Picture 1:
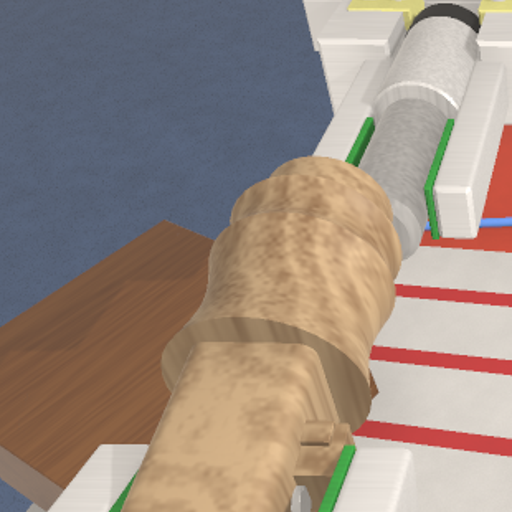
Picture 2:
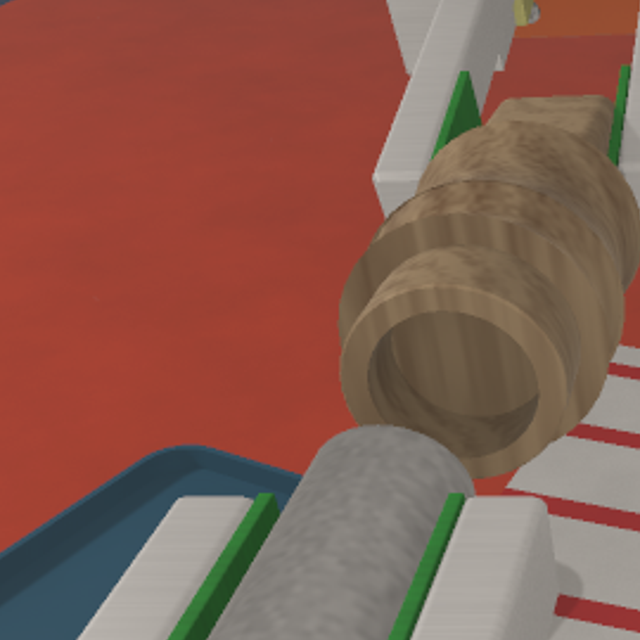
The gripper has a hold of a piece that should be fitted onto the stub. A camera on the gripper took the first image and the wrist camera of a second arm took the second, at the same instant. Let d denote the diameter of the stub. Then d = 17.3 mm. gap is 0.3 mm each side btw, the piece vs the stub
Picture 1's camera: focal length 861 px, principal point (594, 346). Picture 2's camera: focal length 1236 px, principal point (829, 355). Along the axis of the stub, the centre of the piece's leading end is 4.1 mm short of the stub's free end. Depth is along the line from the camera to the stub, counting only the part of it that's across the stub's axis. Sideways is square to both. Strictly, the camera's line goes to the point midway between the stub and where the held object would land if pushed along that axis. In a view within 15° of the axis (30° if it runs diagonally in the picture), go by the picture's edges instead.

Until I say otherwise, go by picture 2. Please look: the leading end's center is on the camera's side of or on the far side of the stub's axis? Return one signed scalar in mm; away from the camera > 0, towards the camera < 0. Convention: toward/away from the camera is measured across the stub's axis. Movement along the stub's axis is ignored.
-11

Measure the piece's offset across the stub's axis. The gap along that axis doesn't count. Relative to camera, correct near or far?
Far

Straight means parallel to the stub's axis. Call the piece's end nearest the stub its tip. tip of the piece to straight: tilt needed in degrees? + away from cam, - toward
+5°

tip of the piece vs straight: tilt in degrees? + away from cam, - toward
-5°
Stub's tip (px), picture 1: (376, 235)
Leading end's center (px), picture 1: (330, 207)
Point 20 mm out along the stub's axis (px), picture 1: (351, 299)
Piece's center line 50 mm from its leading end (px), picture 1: (259, 416)
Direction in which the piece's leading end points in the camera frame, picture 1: [0.01, -0.74, 0.68]
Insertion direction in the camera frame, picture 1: [0.04, -0.68, 0.73]
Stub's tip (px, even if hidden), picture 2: (399, 480)
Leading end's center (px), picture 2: (453, 386)
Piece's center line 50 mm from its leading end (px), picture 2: (535, 216)
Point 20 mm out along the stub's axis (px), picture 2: (448, 378)
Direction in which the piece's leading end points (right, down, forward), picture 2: [0.04, 0.46, -0.89]
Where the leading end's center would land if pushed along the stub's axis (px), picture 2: (443, 409)
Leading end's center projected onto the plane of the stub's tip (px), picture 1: (335, 195)

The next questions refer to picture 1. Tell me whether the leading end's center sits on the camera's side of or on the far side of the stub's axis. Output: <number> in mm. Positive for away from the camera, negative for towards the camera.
-5

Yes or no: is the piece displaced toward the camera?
Yes

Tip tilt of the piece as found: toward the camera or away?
As found, the tip is tilted 3° toward the camera.

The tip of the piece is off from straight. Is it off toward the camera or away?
toward
